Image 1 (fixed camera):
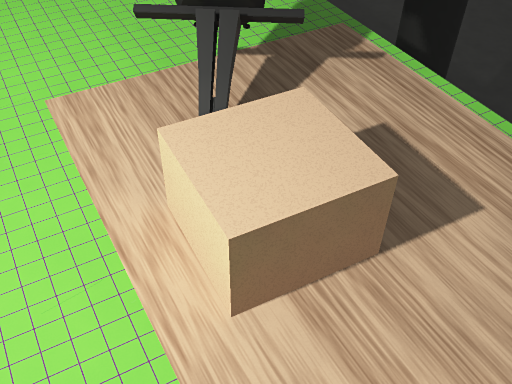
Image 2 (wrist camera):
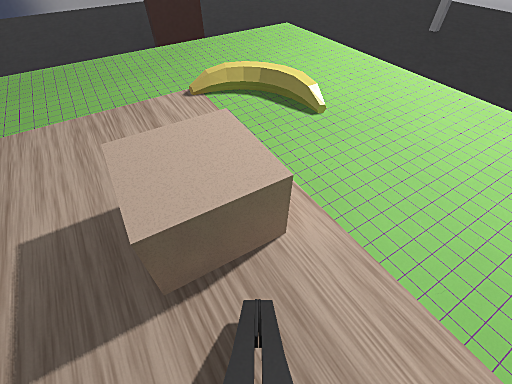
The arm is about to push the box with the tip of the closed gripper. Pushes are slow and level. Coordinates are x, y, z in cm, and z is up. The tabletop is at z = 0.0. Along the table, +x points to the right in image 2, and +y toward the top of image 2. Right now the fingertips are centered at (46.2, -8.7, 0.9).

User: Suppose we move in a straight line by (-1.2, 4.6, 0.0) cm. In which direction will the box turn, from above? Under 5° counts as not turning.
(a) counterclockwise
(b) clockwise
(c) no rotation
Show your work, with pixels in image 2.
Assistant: The push goes from (257, 304) to (239, 231).
In image 2, it goes mostly up.
The center of mass is at (198, 191). Projected to the push's height, it's at (203, 209).
The push's line passes right of the center of mass.
Pushing up, right of the center of mass, turns it counterclockwise.
Answer: a

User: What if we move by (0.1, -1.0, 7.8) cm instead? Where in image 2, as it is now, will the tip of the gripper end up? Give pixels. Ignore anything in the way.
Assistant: (261, 237)
